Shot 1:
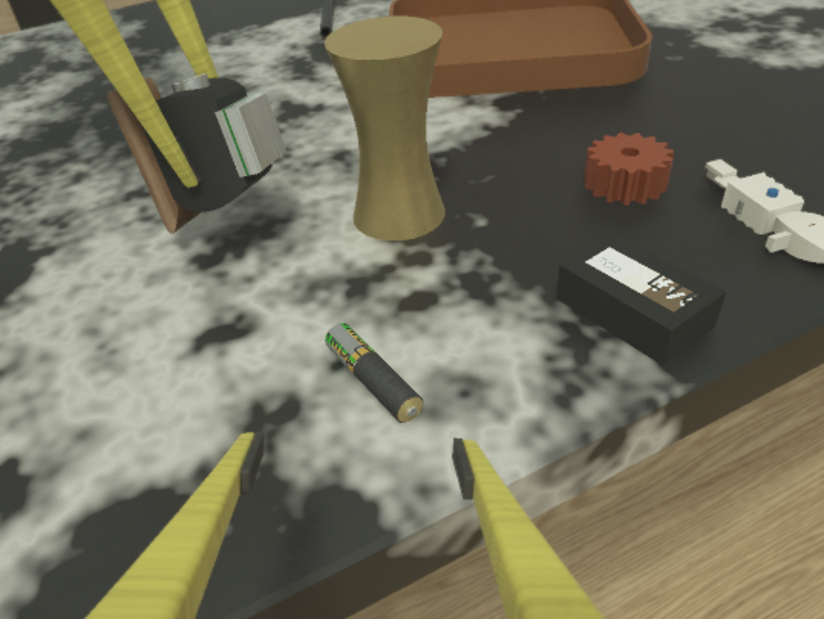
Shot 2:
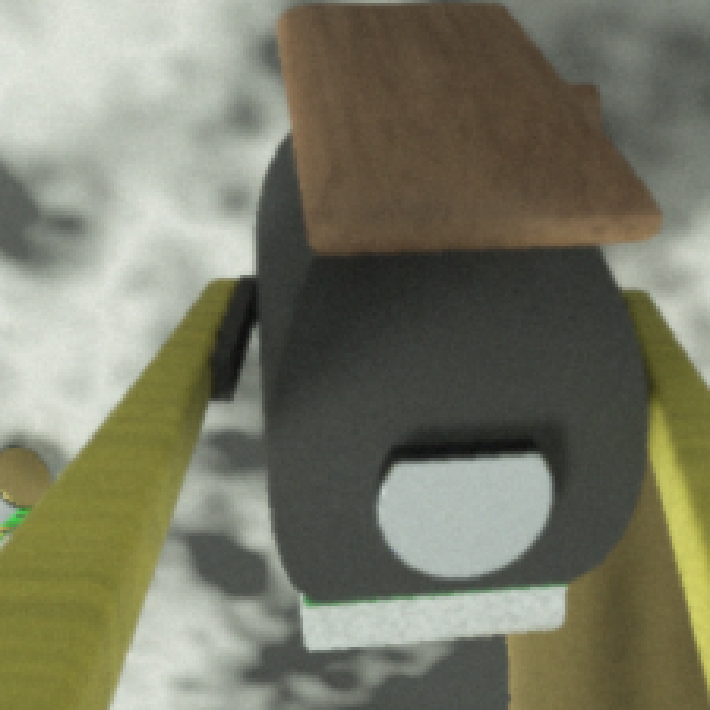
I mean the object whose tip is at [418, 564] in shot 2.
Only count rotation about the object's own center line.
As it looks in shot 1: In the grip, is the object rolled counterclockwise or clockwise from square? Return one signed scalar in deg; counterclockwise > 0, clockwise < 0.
-9
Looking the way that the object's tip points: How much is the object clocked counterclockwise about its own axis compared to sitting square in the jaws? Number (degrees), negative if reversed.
9
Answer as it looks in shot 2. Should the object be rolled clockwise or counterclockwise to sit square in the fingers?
clockwise
